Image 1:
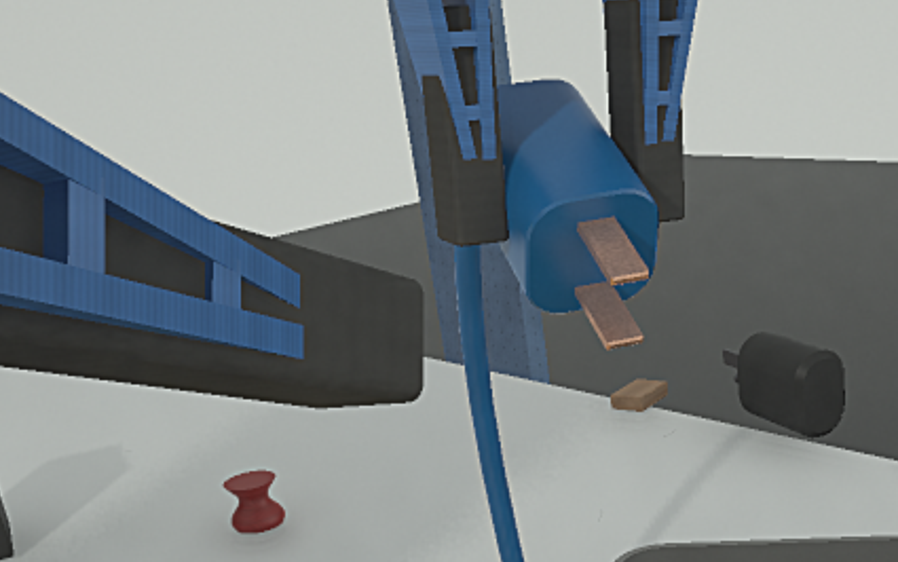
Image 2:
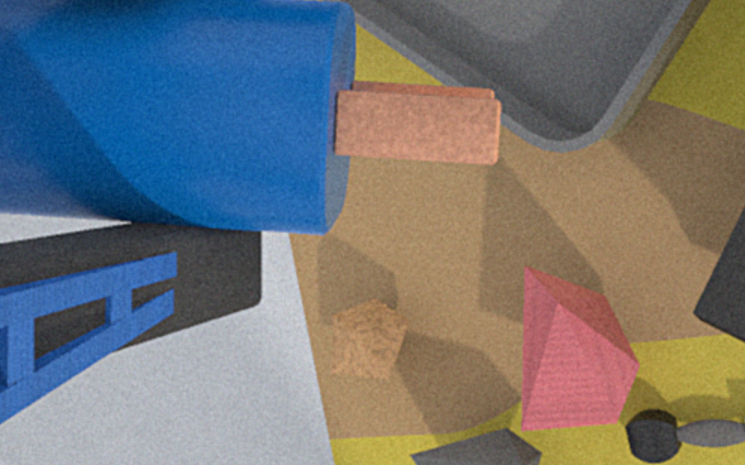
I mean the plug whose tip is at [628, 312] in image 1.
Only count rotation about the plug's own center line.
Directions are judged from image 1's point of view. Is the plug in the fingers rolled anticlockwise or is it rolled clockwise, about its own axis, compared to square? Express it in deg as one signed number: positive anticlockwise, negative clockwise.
6
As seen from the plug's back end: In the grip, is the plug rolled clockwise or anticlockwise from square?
clockwise
